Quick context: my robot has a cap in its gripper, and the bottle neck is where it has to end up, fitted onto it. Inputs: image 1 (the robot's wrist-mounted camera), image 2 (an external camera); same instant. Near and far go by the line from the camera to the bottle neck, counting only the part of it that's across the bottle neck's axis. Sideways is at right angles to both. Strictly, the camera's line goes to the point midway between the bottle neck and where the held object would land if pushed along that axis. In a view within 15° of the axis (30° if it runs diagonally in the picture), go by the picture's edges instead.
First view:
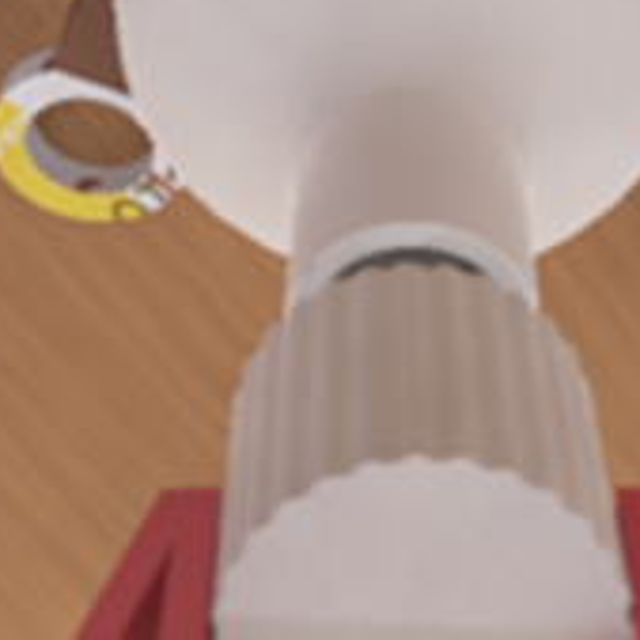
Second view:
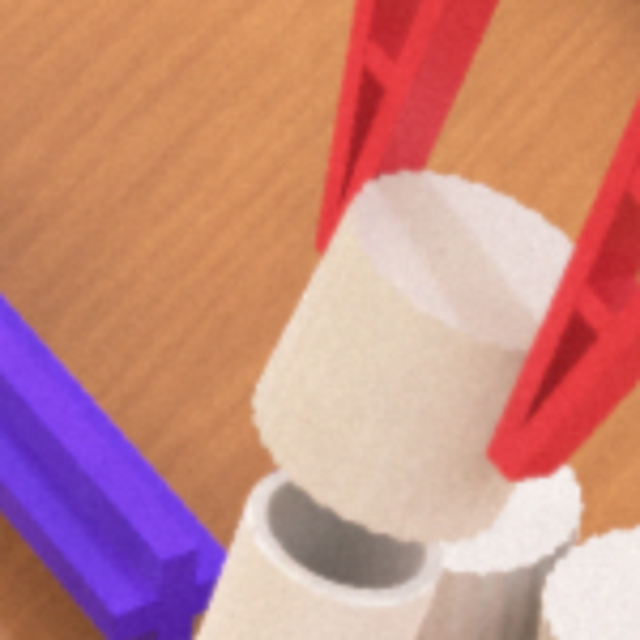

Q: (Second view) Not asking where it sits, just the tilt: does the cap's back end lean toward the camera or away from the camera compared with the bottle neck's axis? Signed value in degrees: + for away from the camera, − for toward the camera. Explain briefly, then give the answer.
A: If it were straight, the cap would be seen about 52° from end-on
It's seen about 57° from end-on
Its back end leans 57 - 52 = 5° away from the camera, so its leading end points toward the camera
Answer: 5
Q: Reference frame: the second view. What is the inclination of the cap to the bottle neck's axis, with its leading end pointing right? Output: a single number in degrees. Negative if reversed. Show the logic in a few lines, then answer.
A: Leading end at (378, 450)
20 mm back along its center line: (462, 293)
If it were straight, that would be at (438, 293)
The difference has a component of 22.4 px right
At about 10.84 px/mm, that's 22.4 / 10.84 = 2.1 mm
Its back end leans asin(2.1 / 20) = 6° that way, so its leading end points left
Answer: -6
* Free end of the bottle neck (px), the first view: (412, 334)
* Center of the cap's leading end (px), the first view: (412, 426)
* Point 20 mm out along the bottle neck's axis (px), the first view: (413, 517)
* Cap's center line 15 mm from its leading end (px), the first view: (418, 553)
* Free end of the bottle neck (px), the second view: (346, 531)
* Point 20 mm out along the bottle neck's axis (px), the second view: (405, 378)
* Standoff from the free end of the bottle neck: 10.7 mm
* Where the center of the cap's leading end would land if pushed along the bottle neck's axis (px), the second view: (346, 531)
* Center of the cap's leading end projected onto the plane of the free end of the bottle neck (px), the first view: (412, 334)
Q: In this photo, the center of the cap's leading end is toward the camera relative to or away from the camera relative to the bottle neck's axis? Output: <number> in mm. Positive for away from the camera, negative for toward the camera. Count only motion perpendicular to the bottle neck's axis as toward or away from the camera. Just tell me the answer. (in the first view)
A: 0.0
